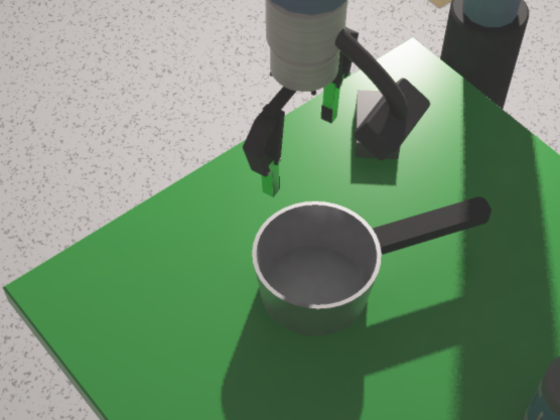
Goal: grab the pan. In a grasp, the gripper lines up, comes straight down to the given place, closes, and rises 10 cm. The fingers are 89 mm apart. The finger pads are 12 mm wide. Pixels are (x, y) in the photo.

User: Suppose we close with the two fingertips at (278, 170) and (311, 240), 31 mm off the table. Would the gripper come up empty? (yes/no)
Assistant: no
